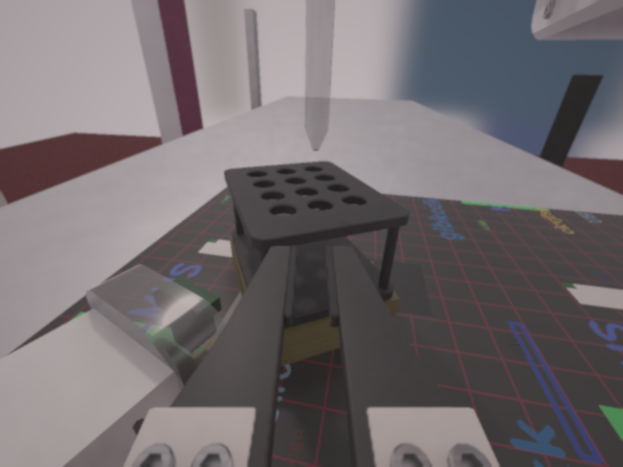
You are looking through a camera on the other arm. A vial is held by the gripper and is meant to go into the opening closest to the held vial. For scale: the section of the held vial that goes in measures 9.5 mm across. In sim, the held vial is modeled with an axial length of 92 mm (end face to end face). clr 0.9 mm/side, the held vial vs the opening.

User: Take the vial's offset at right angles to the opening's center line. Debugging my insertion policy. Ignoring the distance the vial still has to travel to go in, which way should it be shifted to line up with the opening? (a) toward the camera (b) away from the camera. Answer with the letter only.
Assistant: a
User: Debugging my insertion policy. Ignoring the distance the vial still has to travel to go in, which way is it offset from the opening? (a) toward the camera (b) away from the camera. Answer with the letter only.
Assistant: b
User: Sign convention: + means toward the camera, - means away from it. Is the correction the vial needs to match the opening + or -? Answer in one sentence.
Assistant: The correction is +.
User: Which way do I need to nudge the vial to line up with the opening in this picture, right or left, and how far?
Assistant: Right, 2.8 mm
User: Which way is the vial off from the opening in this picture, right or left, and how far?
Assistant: Left, 2.8 mm
